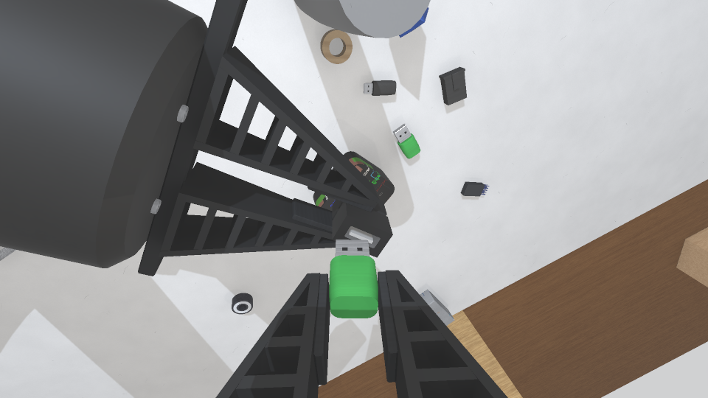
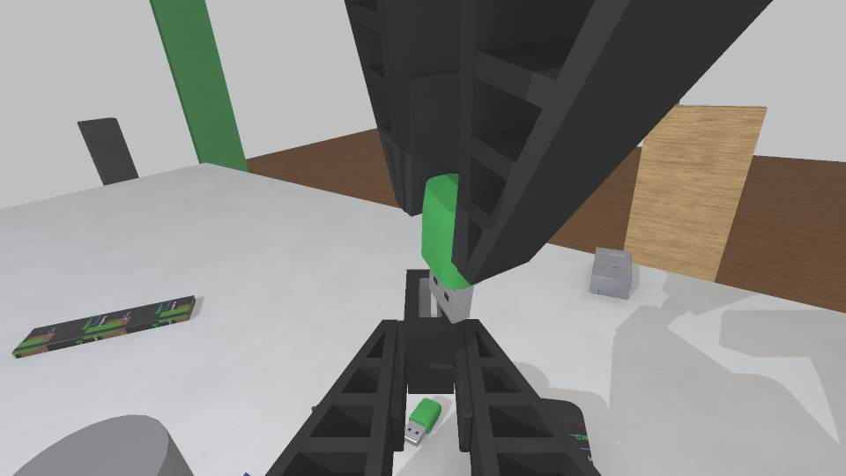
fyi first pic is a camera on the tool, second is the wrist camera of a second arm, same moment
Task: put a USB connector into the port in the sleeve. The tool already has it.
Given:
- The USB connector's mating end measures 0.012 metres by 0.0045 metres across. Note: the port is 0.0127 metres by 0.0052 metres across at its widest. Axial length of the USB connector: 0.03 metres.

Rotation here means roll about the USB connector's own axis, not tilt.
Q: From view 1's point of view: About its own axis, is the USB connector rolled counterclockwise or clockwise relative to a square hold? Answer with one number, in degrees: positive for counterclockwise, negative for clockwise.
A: -4
